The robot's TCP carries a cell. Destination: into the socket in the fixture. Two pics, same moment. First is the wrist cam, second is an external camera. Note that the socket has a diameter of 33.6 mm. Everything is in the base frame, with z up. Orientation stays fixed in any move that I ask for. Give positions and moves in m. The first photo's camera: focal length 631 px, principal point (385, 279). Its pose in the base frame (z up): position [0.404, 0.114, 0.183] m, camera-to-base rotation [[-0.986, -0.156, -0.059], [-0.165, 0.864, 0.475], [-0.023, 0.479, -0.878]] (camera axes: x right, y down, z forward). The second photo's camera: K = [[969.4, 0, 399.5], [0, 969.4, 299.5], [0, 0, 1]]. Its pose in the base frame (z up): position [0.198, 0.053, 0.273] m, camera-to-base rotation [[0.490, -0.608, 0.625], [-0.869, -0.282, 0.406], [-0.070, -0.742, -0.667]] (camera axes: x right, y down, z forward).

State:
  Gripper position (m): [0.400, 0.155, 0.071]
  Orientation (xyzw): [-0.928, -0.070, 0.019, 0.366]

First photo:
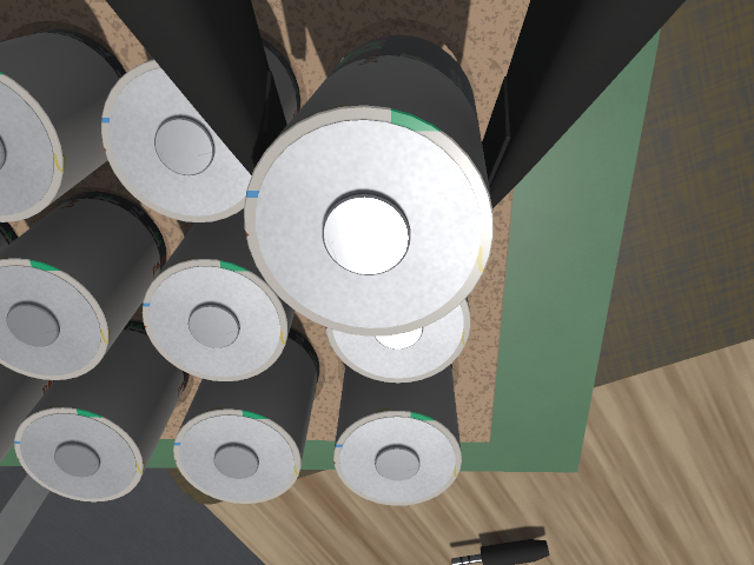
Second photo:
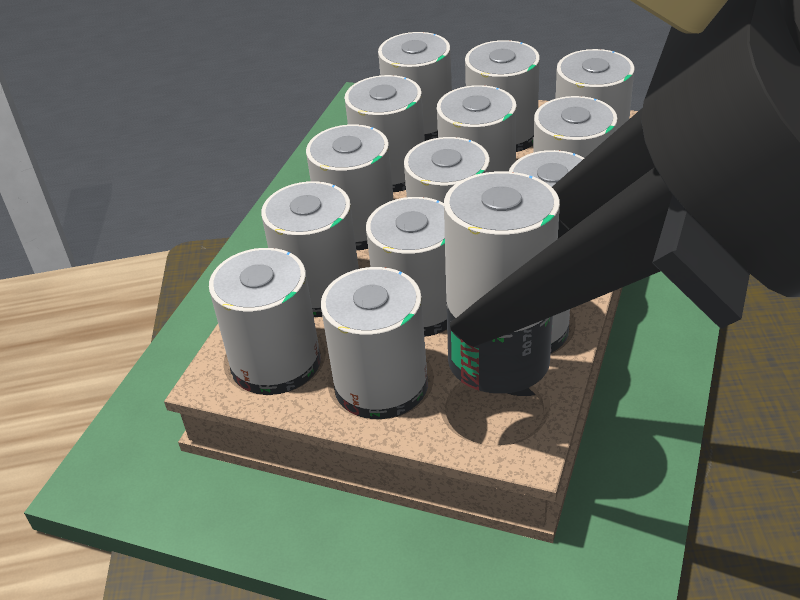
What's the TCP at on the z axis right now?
0.071 m
